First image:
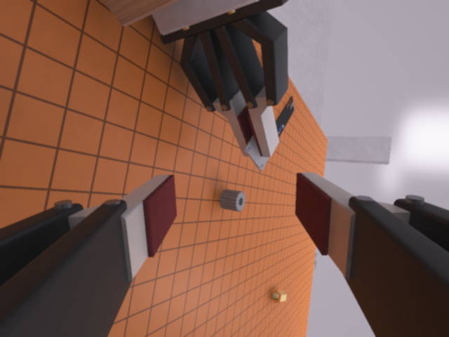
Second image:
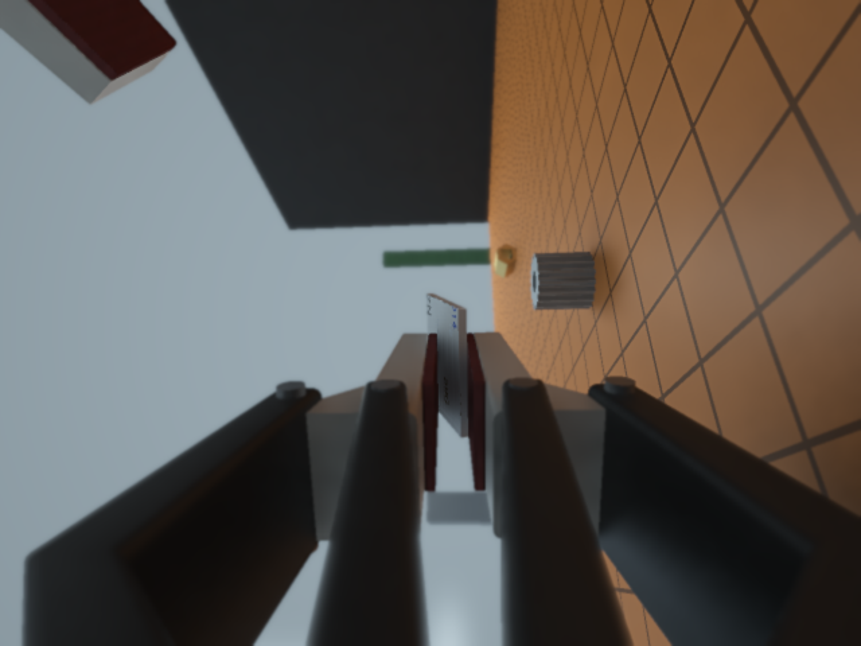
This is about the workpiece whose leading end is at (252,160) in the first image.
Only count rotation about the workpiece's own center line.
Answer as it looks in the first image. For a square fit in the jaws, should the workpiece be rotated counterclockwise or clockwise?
Clockwise
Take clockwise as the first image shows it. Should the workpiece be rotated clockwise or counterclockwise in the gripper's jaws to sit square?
Clockwise
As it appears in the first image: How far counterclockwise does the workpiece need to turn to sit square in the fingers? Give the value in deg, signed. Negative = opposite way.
-19.8
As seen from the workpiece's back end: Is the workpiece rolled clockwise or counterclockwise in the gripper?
Clockwise
